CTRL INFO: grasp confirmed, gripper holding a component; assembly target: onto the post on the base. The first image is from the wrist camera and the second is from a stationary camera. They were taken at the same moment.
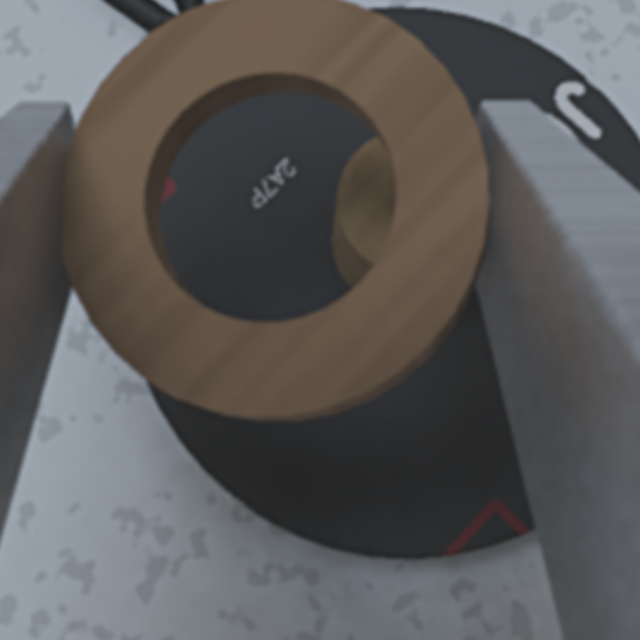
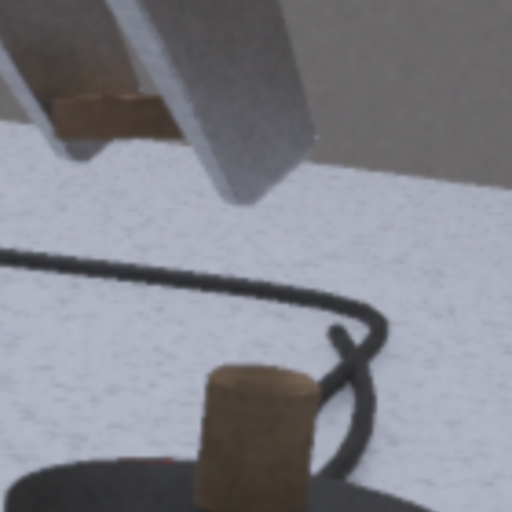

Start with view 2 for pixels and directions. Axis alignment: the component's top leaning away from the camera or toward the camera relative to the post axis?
Away
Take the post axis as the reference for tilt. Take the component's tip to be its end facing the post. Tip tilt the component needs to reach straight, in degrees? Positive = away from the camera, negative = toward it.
+5°
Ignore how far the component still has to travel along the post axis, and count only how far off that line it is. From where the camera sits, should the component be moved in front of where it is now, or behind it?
in front
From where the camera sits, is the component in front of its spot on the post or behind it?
behind
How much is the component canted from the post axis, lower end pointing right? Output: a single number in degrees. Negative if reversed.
+8
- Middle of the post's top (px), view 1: (414, 198)
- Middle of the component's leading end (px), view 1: (279, 209)
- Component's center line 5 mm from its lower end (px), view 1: (270, 197)
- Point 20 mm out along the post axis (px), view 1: (430, 147)
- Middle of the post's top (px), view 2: (264, 374)
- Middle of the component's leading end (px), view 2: (174, 135)
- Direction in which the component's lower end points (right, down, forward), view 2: [0.03, 0.99, 0.13]
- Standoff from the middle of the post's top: 3.56 cm
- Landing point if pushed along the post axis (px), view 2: (150, 356)
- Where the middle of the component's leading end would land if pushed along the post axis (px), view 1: (282, 289)
